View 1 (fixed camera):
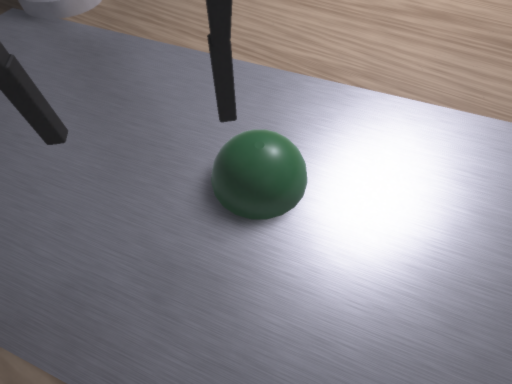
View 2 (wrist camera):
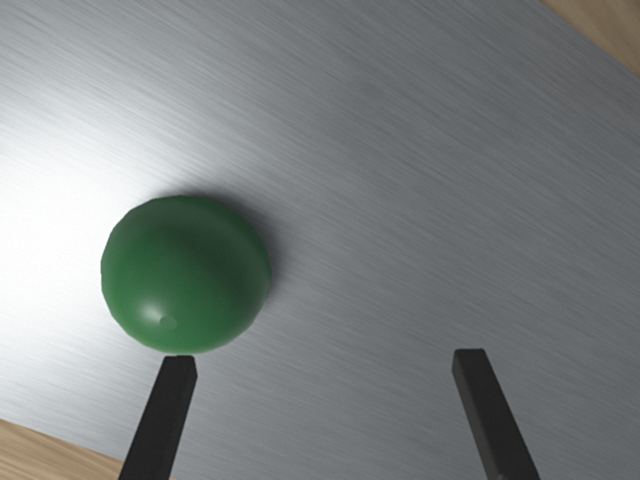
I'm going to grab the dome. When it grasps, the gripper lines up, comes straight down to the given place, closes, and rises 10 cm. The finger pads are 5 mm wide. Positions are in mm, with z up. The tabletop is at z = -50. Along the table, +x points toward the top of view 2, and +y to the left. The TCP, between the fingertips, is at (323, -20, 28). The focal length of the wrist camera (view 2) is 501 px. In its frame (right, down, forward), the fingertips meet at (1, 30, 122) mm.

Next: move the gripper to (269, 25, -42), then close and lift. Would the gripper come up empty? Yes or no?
Yes
